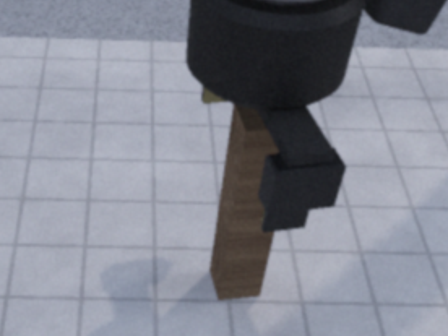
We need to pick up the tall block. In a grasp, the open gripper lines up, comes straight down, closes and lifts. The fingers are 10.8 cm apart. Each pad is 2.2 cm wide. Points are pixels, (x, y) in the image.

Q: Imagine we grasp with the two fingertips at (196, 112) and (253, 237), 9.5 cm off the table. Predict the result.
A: It's held firmly, and lifts cleanly.
